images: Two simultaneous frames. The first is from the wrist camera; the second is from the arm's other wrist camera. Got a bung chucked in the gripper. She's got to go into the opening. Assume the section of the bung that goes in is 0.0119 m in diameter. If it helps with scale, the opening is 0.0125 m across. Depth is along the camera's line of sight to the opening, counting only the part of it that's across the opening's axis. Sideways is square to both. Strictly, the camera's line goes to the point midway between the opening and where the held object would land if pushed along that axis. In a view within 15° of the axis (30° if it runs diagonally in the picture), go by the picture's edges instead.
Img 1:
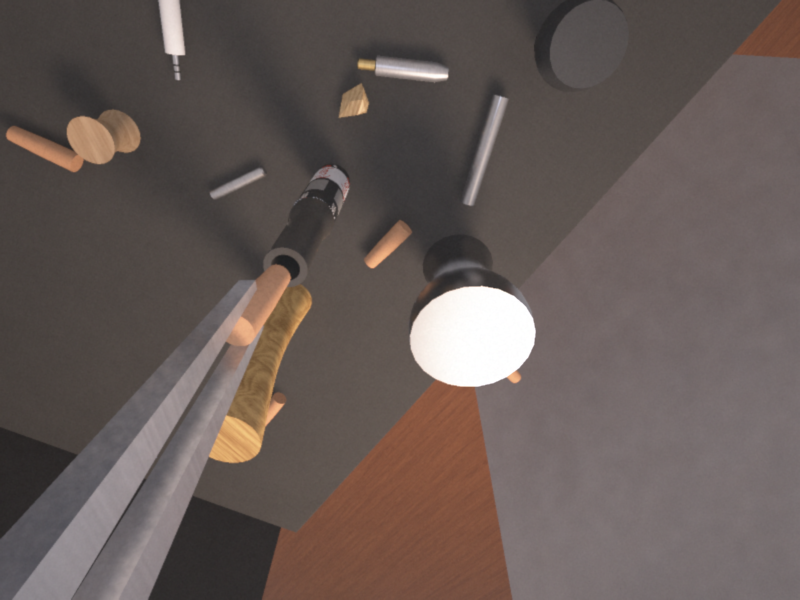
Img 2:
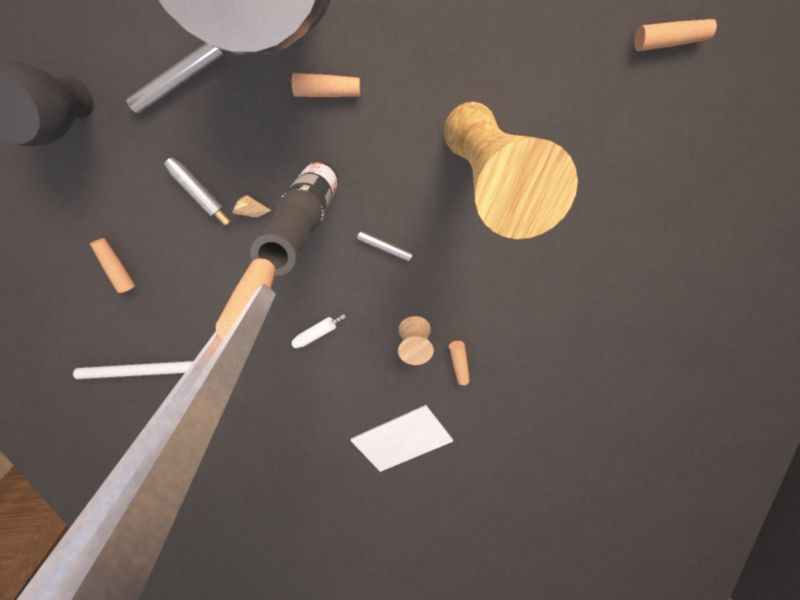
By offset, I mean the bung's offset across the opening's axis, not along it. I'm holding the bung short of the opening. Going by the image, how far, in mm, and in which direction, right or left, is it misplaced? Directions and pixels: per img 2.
1.6 mm, left

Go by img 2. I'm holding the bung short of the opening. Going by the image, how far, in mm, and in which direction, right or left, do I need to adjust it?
1.6 mm, right

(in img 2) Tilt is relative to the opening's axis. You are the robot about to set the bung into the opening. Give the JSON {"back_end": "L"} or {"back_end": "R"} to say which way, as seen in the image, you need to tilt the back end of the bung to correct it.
{"back_end": "L"}

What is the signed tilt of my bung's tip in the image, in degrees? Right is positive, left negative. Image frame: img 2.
-2°

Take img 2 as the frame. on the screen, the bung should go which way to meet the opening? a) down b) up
b

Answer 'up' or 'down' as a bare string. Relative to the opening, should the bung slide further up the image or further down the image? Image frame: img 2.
up

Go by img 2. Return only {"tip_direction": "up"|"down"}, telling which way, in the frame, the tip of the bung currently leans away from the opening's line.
{"tip_direction": "up"}
